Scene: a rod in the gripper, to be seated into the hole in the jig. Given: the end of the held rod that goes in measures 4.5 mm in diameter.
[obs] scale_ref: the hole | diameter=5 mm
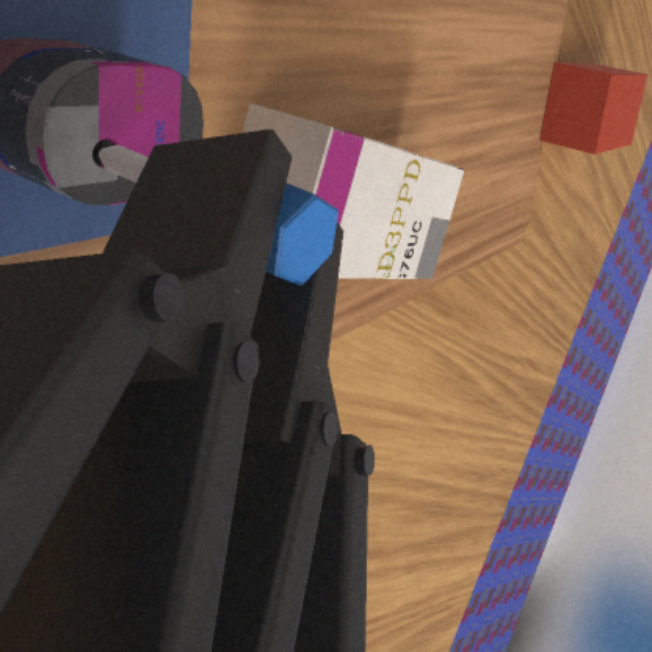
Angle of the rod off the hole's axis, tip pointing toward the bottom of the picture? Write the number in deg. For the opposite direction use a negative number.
-2
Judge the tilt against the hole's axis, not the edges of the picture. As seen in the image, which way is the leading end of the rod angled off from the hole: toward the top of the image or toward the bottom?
top
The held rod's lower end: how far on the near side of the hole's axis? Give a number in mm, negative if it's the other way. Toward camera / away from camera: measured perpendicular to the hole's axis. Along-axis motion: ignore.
3.9
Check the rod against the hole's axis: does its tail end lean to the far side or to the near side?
Far side
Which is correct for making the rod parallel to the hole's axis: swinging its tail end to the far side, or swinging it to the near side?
Near side
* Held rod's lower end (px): [104, 153]
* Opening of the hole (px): [107, 153]
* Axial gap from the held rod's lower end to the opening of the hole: 4.7 mm
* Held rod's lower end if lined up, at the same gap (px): [124, 159]
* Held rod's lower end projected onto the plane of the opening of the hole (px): [86, 147]
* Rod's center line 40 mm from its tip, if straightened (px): [281, 220]
